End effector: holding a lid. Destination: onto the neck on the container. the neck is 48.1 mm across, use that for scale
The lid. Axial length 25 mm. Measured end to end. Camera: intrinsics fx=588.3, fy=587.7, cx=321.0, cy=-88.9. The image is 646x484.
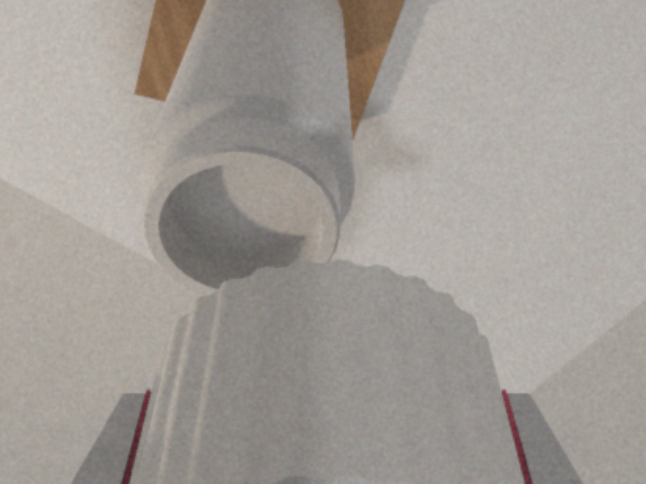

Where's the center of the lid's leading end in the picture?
(326, 378)

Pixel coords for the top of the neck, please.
(240, 231)

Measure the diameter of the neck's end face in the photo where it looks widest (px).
192 px

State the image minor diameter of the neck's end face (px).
149 px

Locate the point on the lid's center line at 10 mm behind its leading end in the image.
(326, 453)

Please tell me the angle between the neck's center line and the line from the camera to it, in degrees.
47°

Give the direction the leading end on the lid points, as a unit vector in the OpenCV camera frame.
[0.00, -0.36, 0.93]

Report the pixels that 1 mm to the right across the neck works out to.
4.2

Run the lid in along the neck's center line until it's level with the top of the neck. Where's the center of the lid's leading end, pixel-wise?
(324, 182)

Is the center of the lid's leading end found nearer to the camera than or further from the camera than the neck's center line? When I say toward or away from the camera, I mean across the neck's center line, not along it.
nearer

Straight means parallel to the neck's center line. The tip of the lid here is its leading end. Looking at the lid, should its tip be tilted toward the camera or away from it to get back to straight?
away

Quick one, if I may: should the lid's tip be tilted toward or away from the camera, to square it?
Away
